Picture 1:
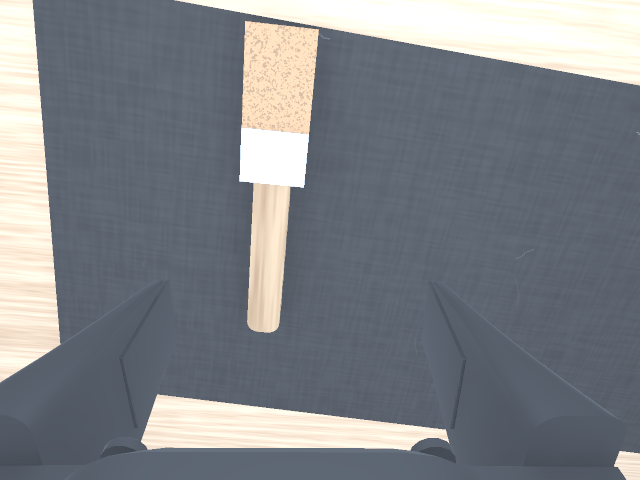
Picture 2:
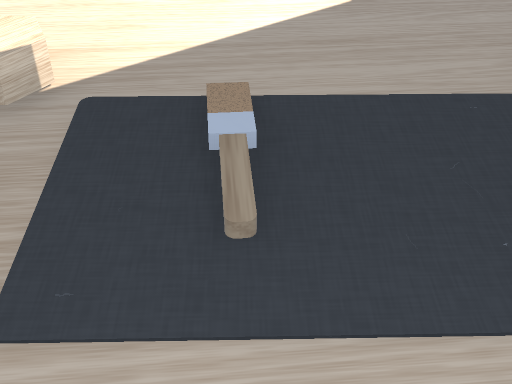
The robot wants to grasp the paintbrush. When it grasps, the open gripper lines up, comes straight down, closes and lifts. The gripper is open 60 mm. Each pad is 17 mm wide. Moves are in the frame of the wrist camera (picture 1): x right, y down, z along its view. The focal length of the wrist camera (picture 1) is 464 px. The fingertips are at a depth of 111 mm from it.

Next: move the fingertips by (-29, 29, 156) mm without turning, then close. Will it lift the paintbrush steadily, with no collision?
Yes

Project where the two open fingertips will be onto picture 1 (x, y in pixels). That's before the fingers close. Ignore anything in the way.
(209, 320) and (314, 320)

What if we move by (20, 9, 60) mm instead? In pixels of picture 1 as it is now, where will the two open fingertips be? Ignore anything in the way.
(280, 311) and (443, 312)

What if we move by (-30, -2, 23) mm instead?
(93, 290) and (301, 291)

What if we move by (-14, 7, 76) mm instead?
(197, 299) and (346, 300)

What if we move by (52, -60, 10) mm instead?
(386, 76) and (616, 78)

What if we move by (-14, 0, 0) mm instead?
(115, 311) and (366, 312)

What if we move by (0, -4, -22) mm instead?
(137, 307) and (450, 309)

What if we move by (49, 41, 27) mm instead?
(365, 436) and (566, 436)
